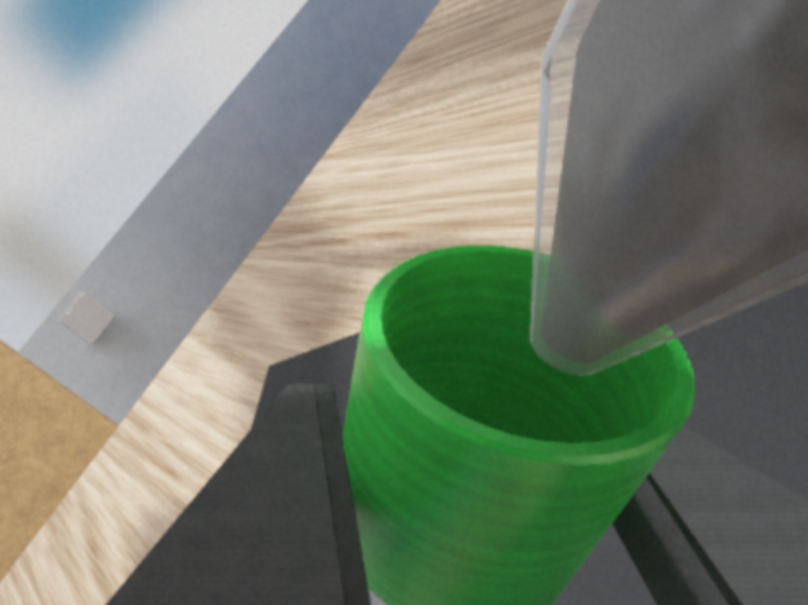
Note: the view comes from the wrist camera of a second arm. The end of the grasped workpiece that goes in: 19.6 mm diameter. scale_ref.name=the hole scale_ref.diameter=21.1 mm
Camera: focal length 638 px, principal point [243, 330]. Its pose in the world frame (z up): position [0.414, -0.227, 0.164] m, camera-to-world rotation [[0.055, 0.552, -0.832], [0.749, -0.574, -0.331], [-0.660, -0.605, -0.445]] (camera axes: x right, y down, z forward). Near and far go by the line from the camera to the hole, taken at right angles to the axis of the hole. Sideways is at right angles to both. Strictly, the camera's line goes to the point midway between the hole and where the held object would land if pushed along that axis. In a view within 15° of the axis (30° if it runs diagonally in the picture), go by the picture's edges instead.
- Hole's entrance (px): [521, 331]
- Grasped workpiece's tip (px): [565, 348]
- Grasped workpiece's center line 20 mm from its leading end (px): [768, 64]
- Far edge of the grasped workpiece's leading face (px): [572, 330]
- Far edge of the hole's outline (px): [554, 262]
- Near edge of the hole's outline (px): [477, 422]
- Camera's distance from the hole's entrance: 5.3 cm
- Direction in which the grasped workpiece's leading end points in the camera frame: [-0.13, 0.70, 0.70]
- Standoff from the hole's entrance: 1.7 mm

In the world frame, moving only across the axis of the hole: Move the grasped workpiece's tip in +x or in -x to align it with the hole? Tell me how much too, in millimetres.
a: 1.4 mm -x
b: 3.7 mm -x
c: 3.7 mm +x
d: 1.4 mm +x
b

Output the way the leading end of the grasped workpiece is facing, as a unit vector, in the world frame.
[-0.20, -0.73, -0.65]

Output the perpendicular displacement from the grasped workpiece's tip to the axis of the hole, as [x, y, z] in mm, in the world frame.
[-3.7, -0.5, 1.2]

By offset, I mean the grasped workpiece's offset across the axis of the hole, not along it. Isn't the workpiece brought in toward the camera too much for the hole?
Yes

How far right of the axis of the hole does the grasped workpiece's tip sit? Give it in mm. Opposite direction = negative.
3.2

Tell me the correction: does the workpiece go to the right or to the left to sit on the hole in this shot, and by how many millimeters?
To the left, 3.2 millimeters

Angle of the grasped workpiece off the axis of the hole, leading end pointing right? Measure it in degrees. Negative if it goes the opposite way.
-8

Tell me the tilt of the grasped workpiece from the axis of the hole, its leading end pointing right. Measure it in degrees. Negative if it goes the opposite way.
-8
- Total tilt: 8°
